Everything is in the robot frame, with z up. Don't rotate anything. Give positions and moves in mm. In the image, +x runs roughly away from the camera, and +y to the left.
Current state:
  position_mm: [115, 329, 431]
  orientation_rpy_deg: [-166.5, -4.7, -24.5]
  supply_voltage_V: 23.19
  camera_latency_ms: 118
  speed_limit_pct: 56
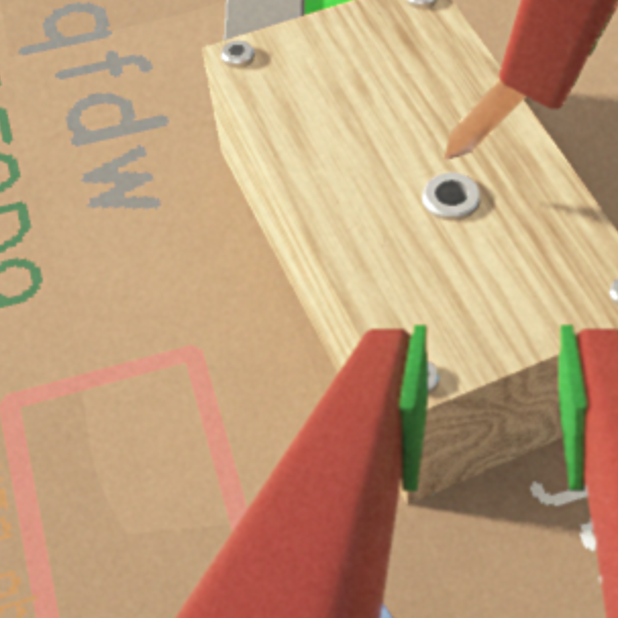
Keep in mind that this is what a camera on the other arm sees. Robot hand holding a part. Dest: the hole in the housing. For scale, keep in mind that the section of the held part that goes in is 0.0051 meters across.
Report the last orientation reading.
[-166.5, -4.7, -24.5]

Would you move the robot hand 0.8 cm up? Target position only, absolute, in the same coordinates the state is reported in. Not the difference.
[115, 329, 439]
